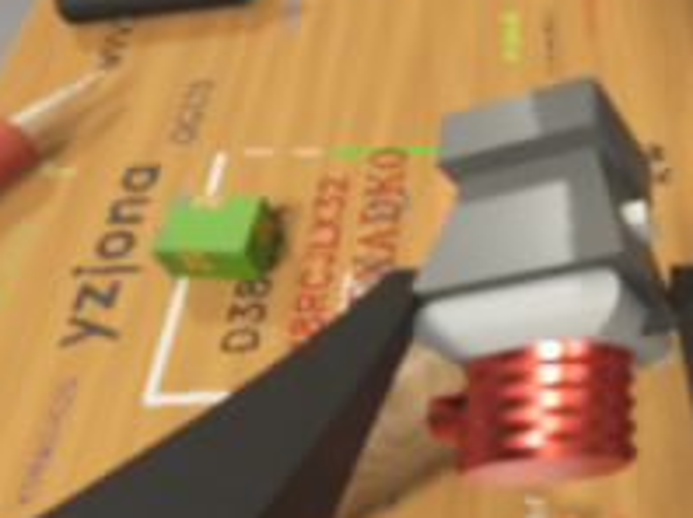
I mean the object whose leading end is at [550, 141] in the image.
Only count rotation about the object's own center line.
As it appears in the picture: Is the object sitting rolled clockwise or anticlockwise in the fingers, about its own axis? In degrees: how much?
anticlockwise, 22°
